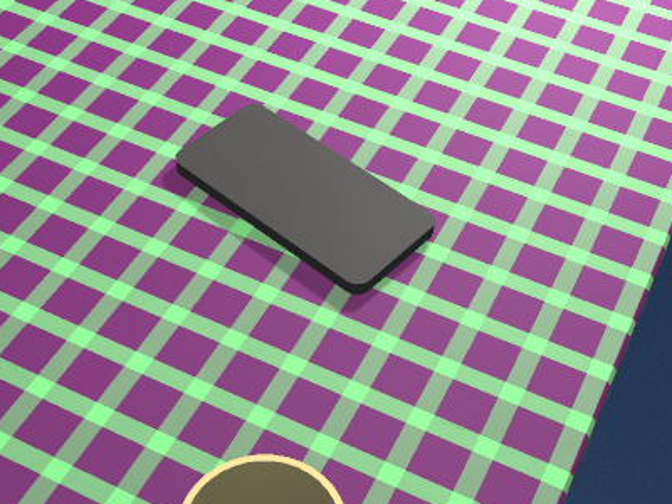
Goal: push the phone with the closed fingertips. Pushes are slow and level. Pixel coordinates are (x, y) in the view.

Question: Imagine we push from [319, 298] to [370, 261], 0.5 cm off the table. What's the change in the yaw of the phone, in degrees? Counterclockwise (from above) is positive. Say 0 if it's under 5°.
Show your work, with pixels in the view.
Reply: In the view, it goes mostly right.
The center of mass is at [302, 192].
The push's line passes below the center of mass.
Pushing right, below the center of mass, turns it counterclockwise.
Answer: 14
